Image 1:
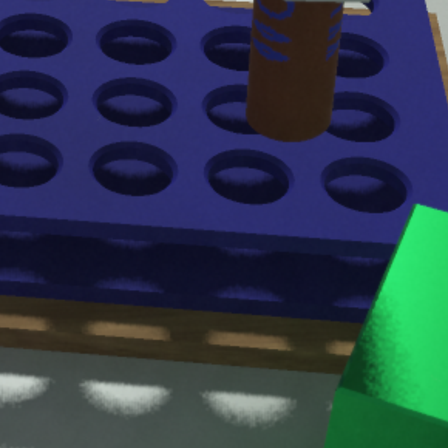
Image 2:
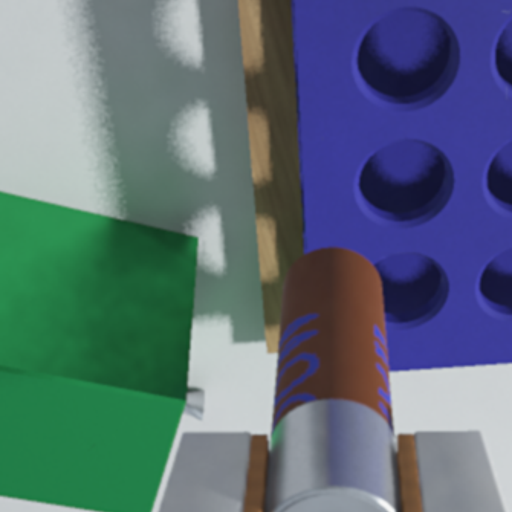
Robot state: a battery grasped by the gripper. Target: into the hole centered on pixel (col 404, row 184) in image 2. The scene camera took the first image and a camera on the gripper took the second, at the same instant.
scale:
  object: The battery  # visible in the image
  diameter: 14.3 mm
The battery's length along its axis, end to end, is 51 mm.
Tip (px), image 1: (288, 116)
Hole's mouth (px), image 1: (248, 176)
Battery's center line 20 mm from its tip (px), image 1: (296, 23)
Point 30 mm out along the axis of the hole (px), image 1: (268, 41)
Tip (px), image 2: (332, 289)
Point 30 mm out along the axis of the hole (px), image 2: (433, 286)
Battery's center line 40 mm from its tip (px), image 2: (332, 475)
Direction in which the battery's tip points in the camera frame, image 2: [-0.01, -0.50, 0.86]
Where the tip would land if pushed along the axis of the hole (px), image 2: (321, 207)
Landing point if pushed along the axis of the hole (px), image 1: (270, 224)
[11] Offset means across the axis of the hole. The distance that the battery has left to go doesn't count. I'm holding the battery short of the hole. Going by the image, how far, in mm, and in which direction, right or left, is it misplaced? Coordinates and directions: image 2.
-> 14 mm, left
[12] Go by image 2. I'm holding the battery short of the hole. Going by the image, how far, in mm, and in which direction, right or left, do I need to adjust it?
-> 14 mm, right
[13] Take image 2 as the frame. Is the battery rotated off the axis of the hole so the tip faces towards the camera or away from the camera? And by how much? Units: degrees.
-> Away, 4.2°
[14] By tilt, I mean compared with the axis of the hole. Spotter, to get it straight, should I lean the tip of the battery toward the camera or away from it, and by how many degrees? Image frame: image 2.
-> Toward the camera, 4.2°
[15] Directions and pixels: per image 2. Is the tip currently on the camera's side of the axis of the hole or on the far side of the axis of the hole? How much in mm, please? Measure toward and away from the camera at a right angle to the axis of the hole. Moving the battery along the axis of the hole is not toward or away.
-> Far side, 1 mm
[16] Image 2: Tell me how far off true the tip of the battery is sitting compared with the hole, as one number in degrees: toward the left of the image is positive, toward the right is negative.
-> -3.5°
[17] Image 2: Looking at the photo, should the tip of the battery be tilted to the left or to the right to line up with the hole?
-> To the left.
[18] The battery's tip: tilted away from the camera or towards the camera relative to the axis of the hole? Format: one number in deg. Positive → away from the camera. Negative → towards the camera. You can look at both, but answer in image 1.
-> 4.6
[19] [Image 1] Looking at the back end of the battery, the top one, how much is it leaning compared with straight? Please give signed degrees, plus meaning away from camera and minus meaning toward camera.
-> -4.6°
